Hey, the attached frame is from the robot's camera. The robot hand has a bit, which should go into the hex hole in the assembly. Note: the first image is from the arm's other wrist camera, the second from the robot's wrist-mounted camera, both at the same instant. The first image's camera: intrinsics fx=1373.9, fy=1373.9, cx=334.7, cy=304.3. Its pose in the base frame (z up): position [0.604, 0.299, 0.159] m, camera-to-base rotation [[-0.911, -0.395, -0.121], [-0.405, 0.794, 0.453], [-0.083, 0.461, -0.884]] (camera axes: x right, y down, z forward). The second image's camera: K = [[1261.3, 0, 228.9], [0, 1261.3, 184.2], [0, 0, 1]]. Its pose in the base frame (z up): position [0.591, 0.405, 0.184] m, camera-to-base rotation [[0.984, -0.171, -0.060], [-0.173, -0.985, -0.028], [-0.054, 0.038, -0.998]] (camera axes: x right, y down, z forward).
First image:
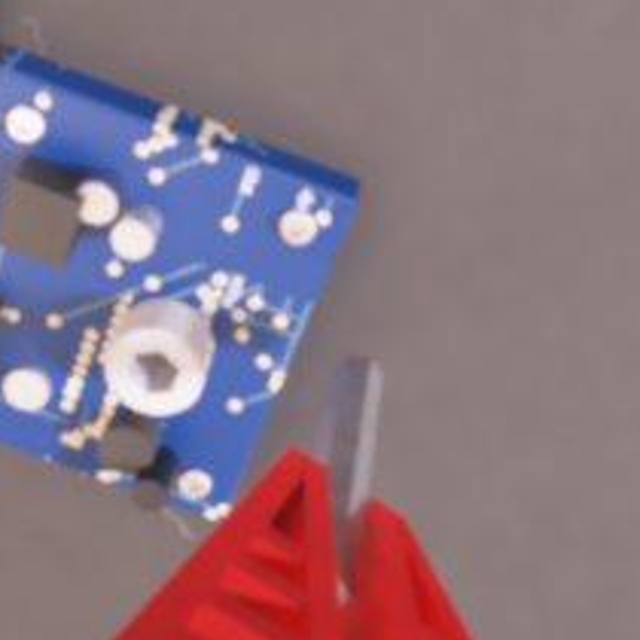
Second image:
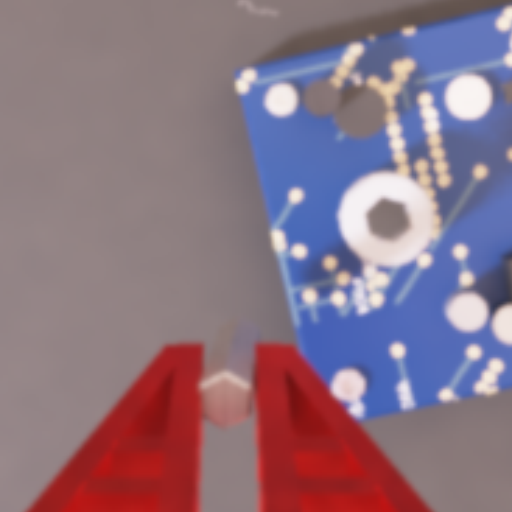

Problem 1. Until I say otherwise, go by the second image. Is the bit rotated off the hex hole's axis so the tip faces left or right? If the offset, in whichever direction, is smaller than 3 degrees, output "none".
none
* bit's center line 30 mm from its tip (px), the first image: (333,521)
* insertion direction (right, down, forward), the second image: [0.05, -0.04, 1.00]
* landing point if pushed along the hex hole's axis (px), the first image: (358,368)
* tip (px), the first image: (357,372)
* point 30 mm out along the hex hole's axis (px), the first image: (94,520)
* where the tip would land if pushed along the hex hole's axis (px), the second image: (239,336)
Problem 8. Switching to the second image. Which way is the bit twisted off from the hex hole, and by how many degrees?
Clockwise, 14°
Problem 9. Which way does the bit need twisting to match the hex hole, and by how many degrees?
Counterclockwise, 14°
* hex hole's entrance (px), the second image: (388,219)
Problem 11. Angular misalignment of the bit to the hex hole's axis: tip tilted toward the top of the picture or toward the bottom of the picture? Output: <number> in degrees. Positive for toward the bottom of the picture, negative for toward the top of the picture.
0
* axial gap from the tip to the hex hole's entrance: 1.1 mm
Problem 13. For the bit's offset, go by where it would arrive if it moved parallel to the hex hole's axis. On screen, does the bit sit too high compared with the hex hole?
No
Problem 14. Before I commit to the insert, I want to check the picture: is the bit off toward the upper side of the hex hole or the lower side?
It's off toward the lower side in the picture.
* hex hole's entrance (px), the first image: (153,373)
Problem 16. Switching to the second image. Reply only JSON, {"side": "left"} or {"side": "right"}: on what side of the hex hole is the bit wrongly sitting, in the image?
{"side": "left"}
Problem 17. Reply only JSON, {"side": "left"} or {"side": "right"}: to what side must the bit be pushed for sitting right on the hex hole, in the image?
{"side": "right"}
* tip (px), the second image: (239,337)
